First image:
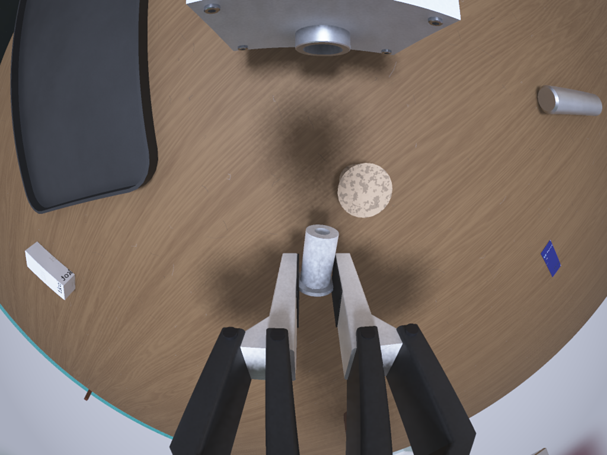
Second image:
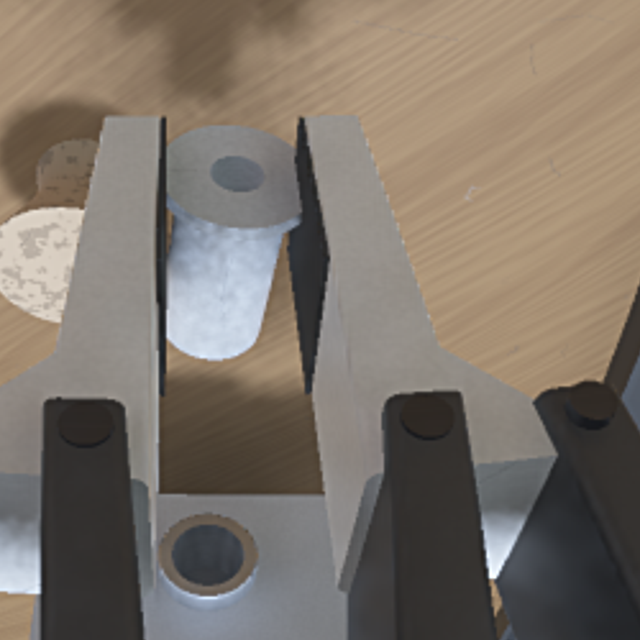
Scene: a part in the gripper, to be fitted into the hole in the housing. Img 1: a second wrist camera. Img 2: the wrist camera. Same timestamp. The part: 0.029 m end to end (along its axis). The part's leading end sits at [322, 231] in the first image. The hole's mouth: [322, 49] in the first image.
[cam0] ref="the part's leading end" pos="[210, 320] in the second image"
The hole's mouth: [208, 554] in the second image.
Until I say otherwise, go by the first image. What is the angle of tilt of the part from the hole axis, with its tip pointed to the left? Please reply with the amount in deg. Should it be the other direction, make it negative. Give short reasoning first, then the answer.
Tip at [322, 231]
20 mm back along its center line: [316, 269]
If it were straight, that would be at [320, 269]
The difference has a component of 4.2 px to the left
At about 2.1 px/mm, that's 4.2 / 2.1 = 2.0 mm
Its back end leans asin(2.0 / 20) = 6° that way, so its tip points to the right
Answer: -6

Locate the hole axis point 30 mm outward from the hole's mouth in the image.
[322, 124]

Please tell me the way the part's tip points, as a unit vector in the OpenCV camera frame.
[0.10, -0.90, -0.42]

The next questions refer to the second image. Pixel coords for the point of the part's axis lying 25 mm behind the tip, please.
[233, 195]

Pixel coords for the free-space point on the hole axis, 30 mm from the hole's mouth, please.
[210, 483]

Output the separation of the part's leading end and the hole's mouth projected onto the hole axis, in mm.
75.6 mm

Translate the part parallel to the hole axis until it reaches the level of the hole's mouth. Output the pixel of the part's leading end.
[203, 551]

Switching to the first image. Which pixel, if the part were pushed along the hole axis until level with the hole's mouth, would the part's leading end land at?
[325, 50]

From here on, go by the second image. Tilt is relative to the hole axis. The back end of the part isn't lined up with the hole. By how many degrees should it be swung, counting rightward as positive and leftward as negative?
-6°

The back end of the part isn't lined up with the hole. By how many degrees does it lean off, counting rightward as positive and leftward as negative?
+6°
